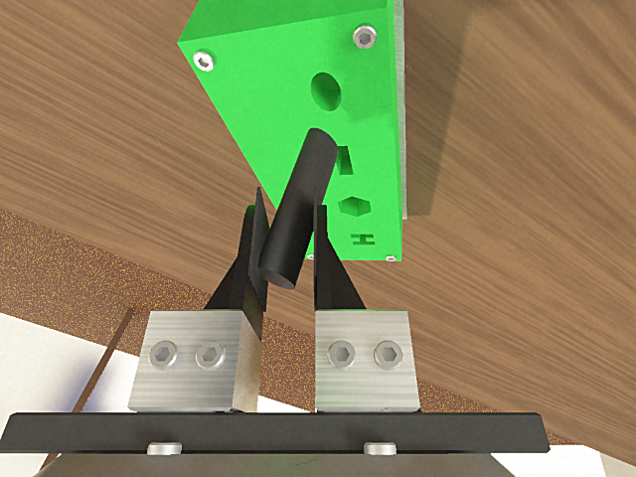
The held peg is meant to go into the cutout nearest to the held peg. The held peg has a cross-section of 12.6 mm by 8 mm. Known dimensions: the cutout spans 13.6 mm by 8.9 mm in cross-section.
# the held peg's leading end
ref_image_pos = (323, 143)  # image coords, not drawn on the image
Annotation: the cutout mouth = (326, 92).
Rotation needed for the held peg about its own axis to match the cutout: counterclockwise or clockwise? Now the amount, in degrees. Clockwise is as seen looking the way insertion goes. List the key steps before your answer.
Across its leading end, its midline runs from (312, 146) to (334, 141)
Matched to the cutout, that would run from (310, 143) to (336, 144)
So it's rolled about 18° counterclockwise
So: Clockwise, 18°

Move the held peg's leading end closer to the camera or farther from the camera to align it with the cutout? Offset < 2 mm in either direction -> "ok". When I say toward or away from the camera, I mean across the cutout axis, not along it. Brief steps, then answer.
Leading end at (323, 143), cutout at (326, 92)
Gap along the axis ≈ 14.6 mm
Pushed straight in, it lands at (329, 108)
Its miss has a component of 14.4 px farther from the camera
Scale that way ≈ 2.73 px/mm
Offset = 14.4 / 2.73 = 5.3 mm
So: Closer

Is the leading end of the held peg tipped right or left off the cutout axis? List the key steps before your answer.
Leading end at (323, 143)
30 mm back along its center line: (291, 234)
If it were straight, that would be at (308, 234)
The difference has a component of 17.0 px left
At about 4.04 px/mm, that's 17.0 / 4.04 = 4.2 mm
Its back end leans asin(4.2 / 30) = 8° that way, so its leading end points right
So: Right

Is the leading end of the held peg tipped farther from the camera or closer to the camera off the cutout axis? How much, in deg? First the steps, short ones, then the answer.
If it were straight, the held peg would be seen about 47° from end-on
It's seen about 51° from end-on
Its back end leans 51 - 47 = 4° farther from the camera, so its leading end points closer to the camera
So: Closer, 4°

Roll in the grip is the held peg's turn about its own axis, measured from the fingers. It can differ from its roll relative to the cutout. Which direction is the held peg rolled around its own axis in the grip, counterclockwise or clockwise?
Counterclockwise

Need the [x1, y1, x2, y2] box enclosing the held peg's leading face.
[307, 127, 338, 158]

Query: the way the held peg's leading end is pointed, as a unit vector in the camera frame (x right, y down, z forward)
[0.27, -0.87, 0.42]

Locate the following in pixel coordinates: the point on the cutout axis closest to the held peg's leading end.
(319, 129)
